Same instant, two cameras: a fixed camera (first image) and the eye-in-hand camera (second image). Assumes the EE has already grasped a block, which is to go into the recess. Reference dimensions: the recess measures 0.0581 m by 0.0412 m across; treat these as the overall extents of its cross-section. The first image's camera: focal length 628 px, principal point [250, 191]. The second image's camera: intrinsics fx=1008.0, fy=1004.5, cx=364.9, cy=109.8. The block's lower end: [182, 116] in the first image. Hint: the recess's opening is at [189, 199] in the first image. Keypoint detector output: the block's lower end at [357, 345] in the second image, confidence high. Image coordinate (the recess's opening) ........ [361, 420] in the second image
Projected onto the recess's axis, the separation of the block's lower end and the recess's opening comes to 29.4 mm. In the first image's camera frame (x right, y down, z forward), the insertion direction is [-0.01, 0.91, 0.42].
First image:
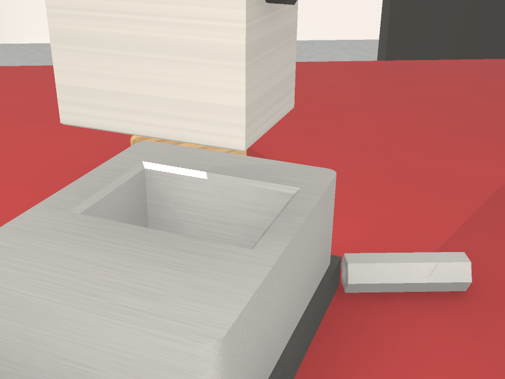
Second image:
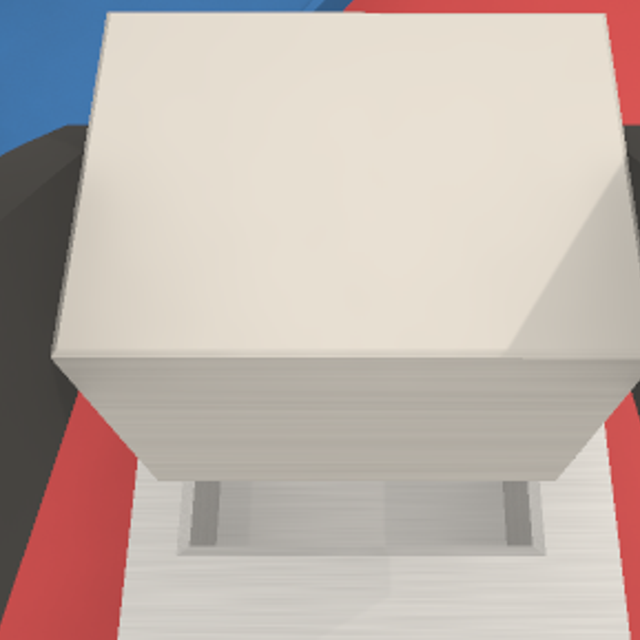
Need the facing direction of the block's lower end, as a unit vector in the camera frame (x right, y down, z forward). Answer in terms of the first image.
[-0.01, 0.91, 0.42]
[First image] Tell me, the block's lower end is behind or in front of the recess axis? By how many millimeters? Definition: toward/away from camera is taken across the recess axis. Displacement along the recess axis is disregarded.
in front, 4 mm
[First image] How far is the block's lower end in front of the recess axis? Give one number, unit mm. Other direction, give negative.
4
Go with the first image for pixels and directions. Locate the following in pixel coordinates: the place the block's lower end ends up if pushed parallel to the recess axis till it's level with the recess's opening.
[185, 204]
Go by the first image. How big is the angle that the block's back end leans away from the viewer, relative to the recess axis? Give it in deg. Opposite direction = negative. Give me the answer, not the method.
0
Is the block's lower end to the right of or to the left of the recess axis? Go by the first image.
left
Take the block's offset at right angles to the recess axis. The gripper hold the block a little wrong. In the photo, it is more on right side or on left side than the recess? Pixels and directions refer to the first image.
Left side
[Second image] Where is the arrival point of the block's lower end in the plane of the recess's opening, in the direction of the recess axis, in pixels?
[358, 396]
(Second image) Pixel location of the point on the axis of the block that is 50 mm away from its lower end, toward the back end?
[355, 206]
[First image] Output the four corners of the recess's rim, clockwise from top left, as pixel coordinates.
[77, 210], [144, 163], [294, 189], [249, 245]
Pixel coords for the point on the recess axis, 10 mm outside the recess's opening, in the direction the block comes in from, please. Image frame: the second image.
[361, 405]
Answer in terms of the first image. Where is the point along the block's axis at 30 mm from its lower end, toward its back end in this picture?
[177, 14]
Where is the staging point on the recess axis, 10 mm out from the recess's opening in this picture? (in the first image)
[188, 170]
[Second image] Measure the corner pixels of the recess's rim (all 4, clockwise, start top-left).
[207, 309], [515, 309], [534, 544], [187, 544]
